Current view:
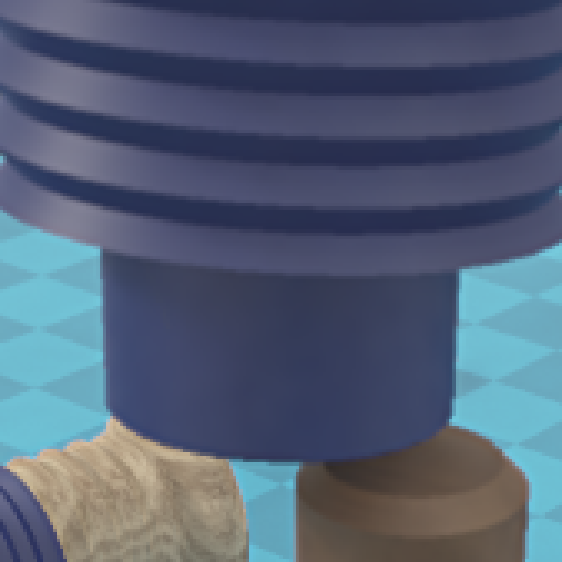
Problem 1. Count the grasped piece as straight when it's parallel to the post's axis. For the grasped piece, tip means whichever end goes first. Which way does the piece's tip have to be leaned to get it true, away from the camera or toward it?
Away

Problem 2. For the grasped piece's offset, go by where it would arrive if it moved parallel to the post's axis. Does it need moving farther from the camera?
No.

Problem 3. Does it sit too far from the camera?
Yes.

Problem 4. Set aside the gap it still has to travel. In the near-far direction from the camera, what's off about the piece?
It's too far from the camera.

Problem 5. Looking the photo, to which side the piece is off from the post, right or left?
Left
